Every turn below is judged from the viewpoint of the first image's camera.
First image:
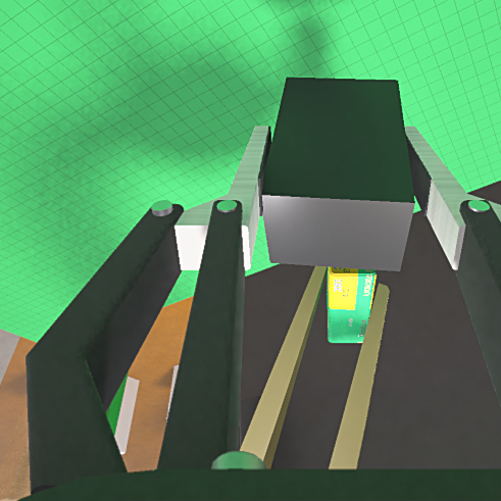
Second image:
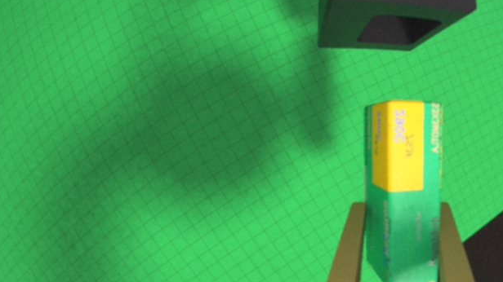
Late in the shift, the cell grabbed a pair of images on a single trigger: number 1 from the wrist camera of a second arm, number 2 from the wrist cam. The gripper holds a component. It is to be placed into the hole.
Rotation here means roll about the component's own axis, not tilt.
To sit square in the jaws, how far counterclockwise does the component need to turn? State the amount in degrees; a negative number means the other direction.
-21
